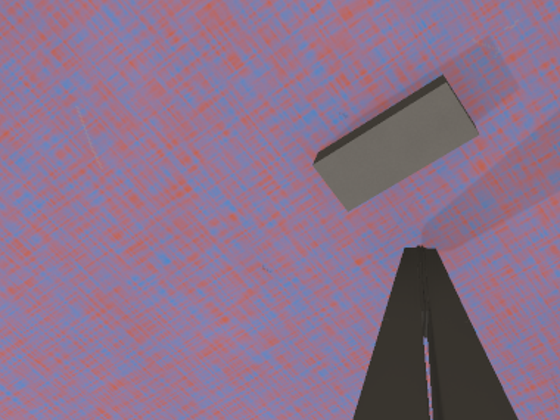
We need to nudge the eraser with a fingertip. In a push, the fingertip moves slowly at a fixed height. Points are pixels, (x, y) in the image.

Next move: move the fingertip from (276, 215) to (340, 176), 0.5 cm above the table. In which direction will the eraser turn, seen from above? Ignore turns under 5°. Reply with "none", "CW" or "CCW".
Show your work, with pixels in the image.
In the image, it goes mostly right.
The center of mass is at (394, 144).
The push's line passes through the center of mass.
Pushing right, through the center of mass, slides it with almost no turn.
Answer: none
